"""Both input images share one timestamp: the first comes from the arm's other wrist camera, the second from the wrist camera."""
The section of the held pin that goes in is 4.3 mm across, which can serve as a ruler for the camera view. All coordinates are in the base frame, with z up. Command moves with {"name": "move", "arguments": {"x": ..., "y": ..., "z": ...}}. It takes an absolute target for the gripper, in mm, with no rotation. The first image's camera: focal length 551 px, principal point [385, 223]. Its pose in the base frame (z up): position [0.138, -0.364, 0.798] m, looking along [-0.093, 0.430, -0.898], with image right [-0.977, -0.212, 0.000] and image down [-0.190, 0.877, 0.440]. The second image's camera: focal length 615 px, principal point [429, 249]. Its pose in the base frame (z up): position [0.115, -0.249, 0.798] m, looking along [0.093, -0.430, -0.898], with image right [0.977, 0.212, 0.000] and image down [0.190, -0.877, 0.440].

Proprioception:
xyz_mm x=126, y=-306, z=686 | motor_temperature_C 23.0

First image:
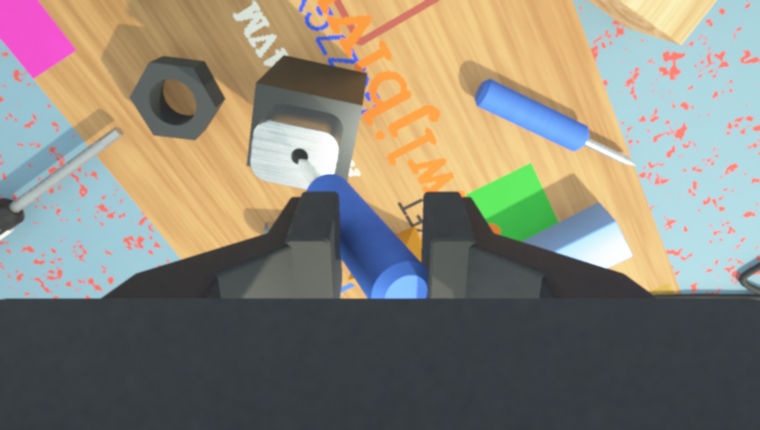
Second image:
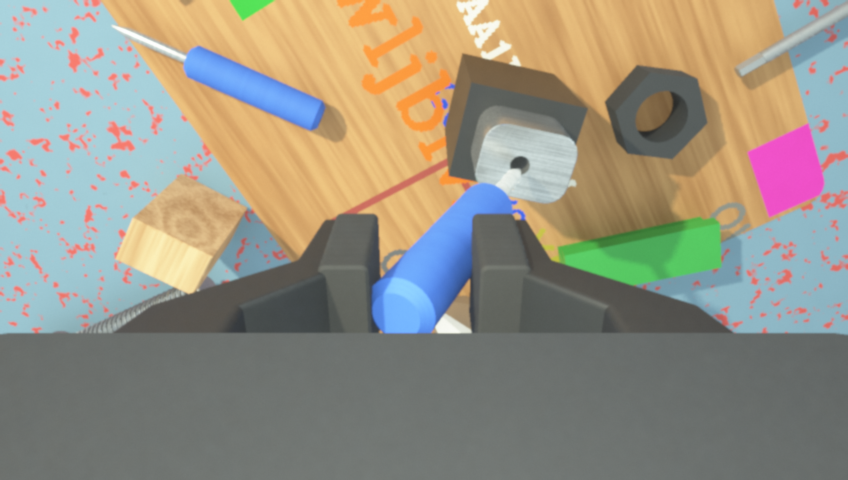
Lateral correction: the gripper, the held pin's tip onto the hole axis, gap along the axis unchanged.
{"name": "move", "arguments": {"x": 127, "y": -306, "z": 686}}
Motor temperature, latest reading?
23.0 C
